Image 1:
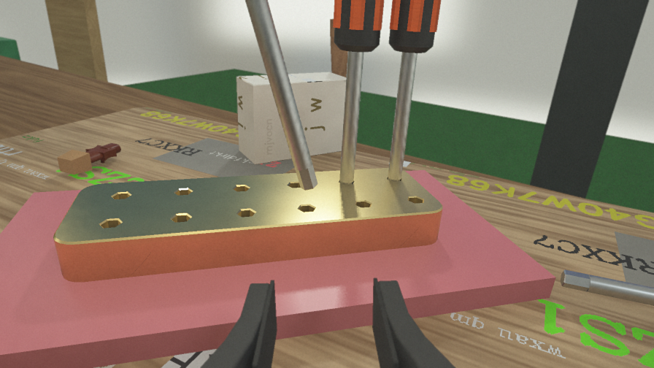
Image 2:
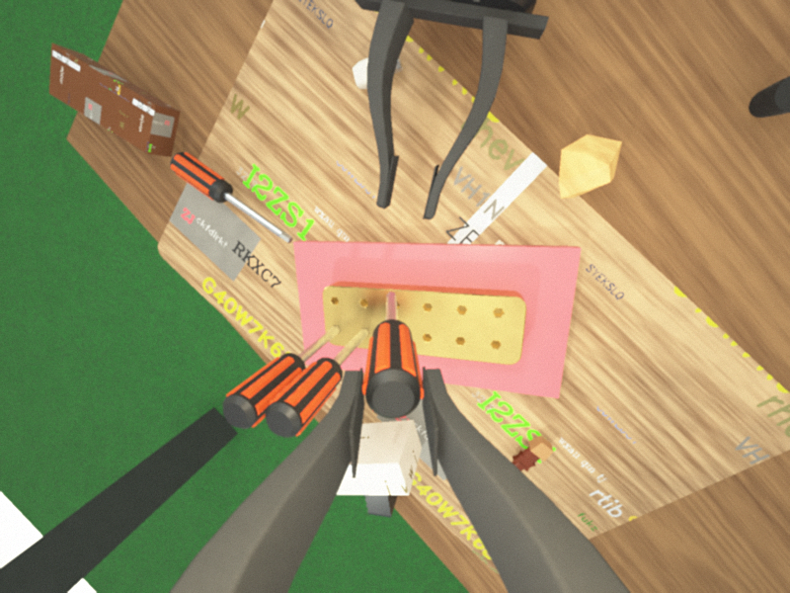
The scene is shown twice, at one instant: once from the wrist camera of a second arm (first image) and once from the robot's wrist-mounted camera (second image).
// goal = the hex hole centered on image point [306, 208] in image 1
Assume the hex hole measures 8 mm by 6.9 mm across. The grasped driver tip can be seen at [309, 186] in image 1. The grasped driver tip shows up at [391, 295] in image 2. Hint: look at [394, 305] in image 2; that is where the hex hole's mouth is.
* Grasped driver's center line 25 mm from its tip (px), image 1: [294, 133]
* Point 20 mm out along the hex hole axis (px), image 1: [308, 168]
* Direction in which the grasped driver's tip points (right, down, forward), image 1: [0.23, 0.86, 0.45]
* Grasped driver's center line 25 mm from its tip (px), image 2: [391, 305]
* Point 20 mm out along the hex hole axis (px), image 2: [388, 313]
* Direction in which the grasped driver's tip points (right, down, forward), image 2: [-0.02, -0.29, 0.96]
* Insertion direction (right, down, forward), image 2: [0.27, -0.28, 0.92]
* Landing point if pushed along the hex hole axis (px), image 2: [397, 290]
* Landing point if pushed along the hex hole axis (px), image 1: [308, 222]
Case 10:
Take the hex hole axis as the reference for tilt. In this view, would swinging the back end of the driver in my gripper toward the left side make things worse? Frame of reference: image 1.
Yes
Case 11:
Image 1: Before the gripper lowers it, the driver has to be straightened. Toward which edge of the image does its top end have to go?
Right
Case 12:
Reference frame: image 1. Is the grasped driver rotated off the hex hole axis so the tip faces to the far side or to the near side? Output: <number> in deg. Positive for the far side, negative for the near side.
4
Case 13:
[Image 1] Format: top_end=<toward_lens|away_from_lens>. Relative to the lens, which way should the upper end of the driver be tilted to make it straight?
top_end=away_from_lens
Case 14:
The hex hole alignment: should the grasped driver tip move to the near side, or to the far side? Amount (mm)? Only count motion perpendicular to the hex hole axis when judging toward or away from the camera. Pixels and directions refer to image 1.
14.0 mm to the far side
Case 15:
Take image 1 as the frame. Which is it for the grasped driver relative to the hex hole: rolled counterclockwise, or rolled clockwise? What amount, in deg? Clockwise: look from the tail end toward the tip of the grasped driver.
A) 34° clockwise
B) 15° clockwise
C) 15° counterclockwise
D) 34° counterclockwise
B
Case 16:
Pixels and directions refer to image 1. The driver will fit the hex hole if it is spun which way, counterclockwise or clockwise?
counterclockwise
